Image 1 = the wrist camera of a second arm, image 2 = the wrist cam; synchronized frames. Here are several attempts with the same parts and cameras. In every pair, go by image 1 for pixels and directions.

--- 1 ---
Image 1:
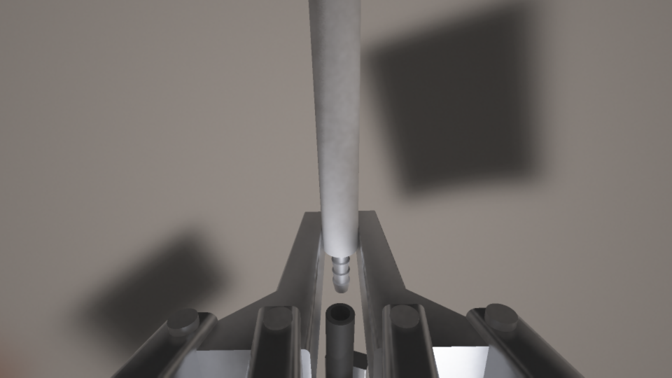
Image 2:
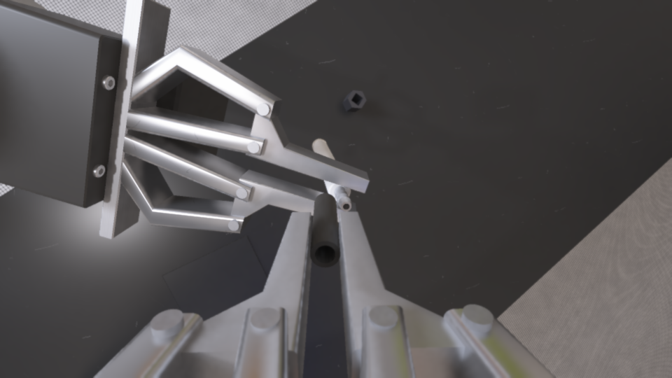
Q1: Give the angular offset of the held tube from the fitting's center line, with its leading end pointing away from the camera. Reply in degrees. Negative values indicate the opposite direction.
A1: 6.4
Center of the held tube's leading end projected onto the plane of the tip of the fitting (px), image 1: (340, 311)
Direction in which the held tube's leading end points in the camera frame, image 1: [0.01, -0.92, -0.40]

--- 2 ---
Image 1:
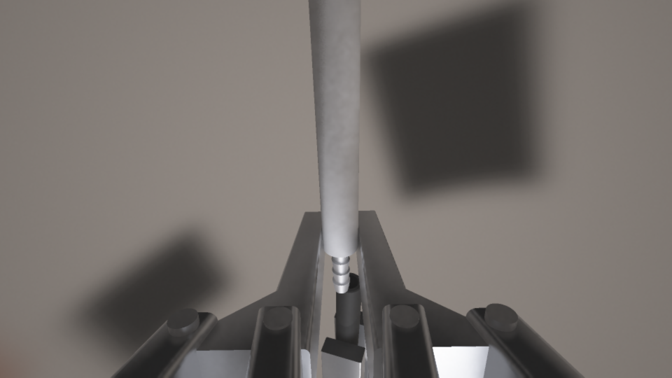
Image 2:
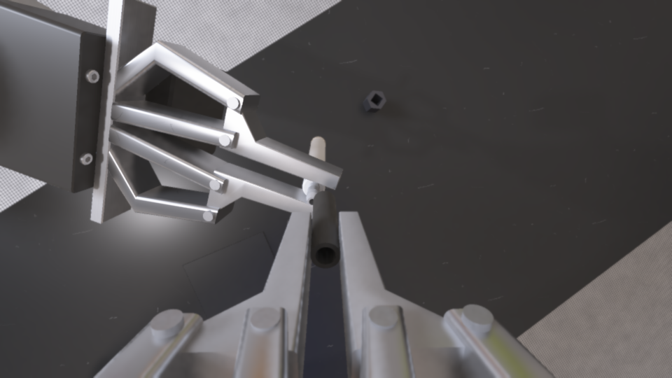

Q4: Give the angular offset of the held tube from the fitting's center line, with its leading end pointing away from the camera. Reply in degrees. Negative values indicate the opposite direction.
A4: -1.4
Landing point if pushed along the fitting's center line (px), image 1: (349, 278)
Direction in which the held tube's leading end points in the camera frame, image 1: [0.01, -0.85, -0.52]

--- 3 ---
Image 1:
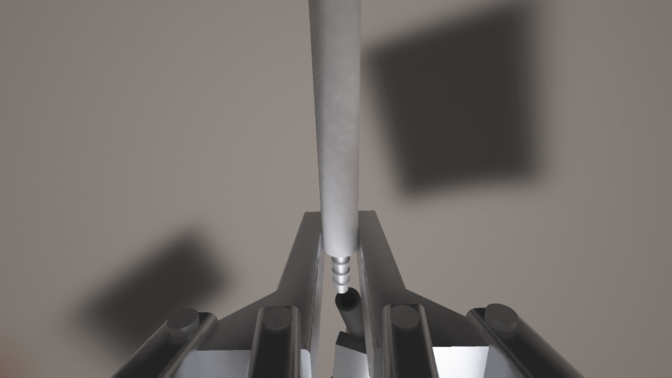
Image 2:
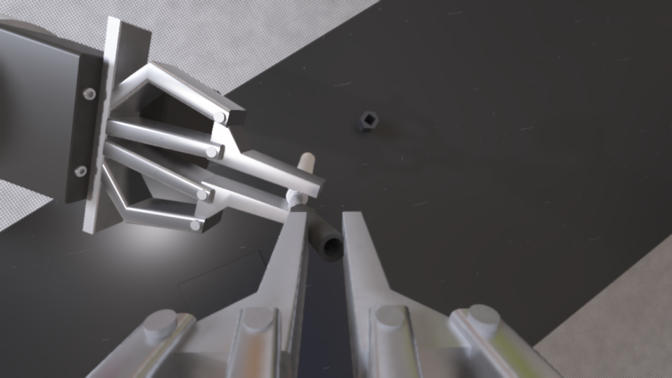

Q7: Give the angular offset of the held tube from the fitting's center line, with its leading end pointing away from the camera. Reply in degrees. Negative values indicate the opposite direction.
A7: -16.7
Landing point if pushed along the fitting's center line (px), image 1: (347, 281)
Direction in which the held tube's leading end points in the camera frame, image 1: [-0.20, -0.67, -0.71]
